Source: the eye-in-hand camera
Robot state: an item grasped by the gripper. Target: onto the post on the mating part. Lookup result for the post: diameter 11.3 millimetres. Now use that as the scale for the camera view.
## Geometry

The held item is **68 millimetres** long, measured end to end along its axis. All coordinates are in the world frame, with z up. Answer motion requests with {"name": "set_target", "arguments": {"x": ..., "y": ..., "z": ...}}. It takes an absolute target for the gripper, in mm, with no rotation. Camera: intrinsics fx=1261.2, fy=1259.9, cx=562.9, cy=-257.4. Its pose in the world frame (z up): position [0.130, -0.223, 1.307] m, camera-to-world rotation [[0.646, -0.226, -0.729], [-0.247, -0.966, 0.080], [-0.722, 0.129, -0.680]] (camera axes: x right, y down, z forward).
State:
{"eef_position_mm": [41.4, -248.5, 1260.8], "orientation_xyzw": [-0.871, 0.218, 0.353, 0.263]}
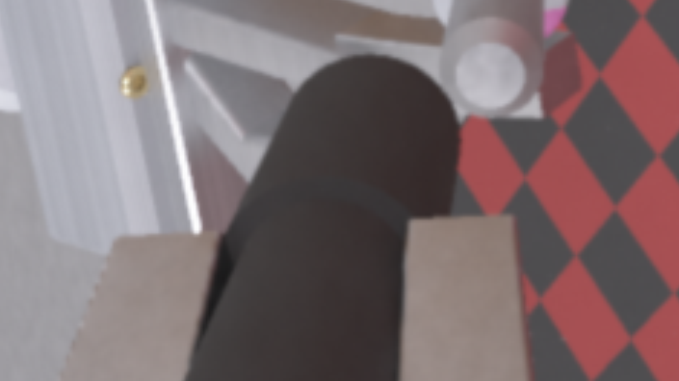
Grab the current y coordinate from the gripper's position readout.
-248.5
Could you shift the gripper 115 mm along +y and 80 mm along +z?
{"name": "set_target", "arguments": {"x": 41.4, "y": -133.5, "z": 1340.8}}
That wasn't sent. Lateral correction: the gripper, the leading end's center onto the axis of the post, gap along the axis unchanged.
{"name": "set_target", "arguments": {"x": 48.1, "y": -251.1, "z": 1253.2}}
